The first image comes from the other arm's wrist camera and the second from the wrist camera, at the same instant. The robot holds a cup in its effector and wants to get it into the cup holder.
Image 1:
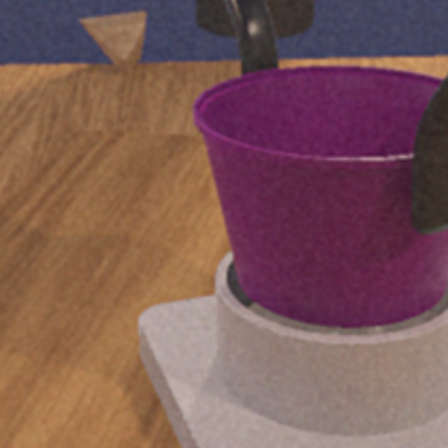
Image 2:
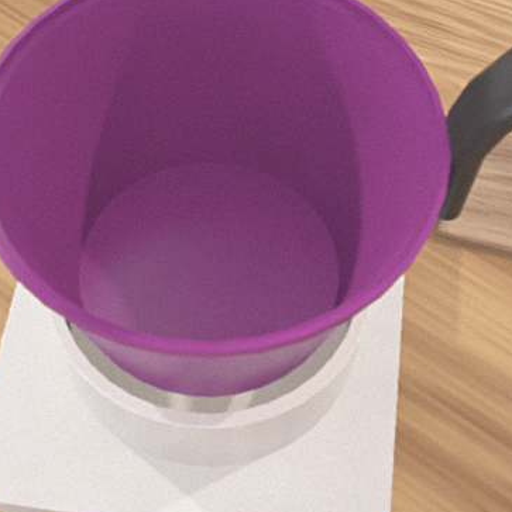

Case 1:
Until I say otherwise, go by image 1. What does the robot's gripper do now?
It's lined up and straight, so push it straight in.
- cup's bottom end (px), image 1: (341, 275)
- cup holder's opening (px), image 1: (341, 275)
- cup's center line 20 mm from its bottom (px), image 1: (341, 199)
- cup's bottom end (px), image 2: (208, 271)
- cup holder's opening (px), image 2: (208, 271)
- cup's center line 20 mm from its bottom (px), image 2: (208, 216)
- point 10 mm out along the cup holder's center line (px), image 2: (208, 245)
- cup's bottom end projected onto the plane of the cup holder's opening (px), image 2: (208, 271)
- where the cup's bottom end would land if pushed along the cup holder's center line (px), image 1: (341, 275)
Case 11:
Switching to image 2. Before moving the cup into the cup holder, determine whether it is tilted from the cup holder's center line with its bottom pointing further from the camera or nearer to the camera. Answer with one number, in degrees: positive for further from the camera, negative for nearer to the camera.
0
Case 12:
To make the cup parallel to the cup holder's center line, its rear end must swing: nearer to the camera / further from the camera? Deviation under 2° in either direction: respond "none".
none
